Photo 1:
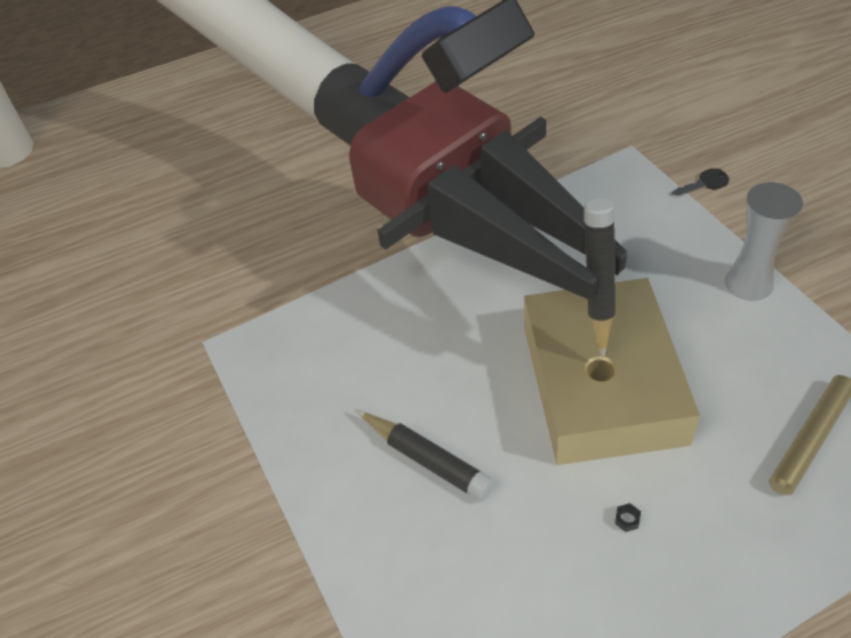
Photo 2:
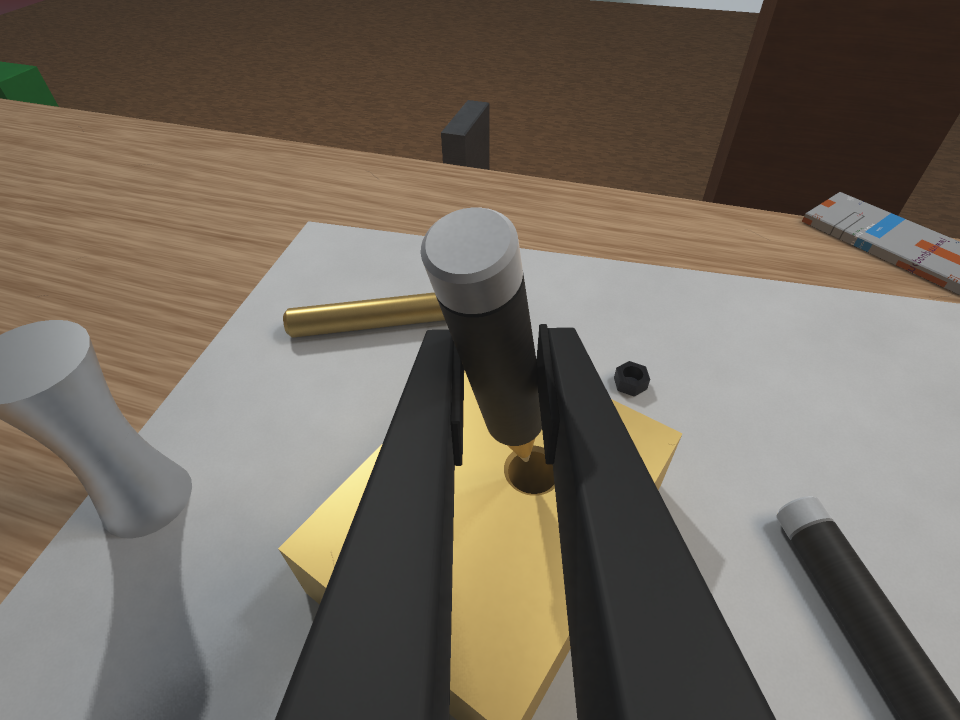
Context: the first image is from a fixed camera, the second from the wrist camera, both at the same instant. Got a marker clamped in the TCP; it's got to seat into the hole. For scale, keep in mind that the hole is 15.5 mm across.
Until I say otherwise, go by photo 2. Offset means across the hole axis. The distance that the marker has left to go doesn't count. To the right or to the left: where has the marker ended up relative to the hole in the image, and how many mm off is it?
To the left, 2 mm

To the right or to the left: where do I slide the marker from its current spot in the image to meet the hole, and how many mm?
To the right, 2 mm

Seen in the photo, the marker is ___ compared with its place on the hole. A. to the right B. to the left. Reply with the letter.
B

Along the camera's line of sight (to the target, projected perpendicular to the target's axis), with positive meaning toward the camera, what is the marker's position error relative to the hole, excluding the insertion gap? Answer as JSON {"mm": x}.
{"mm": 2}

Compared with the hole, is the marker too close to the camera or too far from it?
Too close

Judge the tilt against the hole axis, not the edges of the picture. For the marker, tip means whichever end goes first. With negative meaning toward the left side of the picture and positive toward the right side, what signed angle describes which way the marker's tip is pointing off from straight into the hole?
+6°

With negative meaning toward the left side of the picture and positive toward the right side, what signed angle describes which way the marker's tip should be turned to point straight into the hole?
-6°

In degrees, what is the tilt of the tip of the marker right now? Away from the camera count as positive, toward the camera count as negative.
+15°
